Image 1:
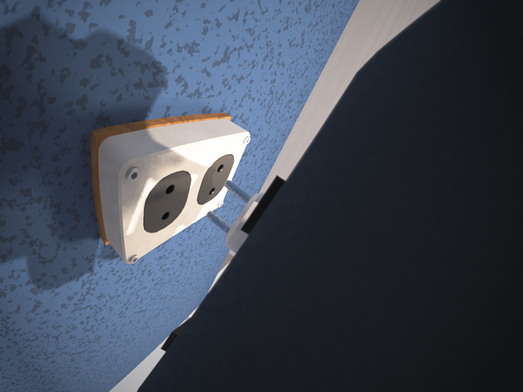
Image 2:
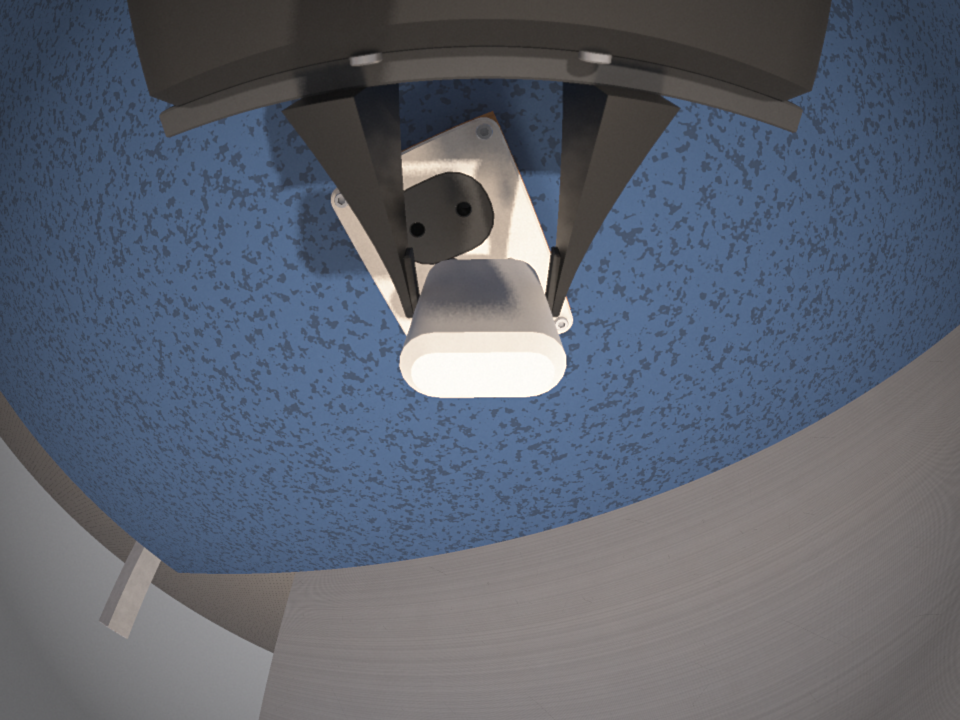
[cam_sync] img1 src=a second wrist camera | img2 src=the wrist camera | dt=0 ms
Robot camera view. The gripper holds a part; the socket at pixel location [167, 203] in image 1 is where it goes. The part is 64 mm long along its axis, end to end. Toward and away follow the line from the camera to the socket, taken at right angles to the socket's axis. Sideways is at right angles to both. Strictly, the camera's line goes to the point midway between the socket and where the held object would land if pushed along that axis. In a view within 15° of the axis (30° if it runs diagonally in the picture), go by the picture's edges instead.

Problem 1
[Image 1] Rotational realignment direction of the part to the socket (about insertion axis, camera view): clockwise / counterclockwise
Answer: counterclockwise
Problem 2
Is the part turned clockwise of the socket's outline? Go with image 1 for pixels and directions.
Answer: Yes.
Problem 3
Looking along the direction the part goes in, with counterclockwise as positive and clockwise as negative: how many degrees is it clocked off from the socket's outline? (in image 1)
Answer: -23°
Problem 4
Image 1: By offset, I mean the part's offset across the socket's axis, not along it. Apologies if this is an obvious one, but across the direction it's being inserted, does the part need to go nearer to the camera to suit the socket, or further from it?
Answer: nearer
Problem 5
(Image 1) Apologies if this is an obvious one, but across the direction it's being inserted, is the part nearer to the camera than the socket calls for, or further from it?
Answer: further
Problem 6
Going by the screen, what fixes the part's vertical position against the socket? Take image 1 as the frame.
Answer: Bring it lower
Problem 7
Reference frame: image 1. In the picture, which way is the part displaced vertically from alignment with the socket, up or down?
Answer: Up
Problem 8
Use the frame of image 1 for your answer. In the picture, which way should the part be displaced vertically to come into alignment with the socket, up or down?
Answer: Down
